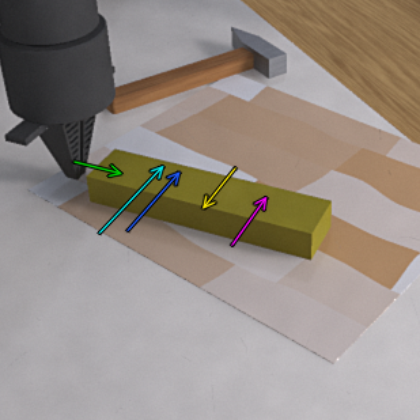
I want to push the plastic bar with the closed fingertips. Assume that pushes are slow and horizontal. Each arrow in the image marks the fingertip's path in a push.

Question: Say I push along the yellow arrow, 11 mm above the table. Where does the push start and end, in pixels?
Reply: From (235, 168) to (203, 207)

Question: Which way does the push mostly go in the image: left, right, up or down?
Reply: down

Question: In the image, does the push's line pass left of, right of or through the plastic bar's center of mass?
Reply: Through it

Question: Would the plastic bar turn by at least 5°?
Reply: No
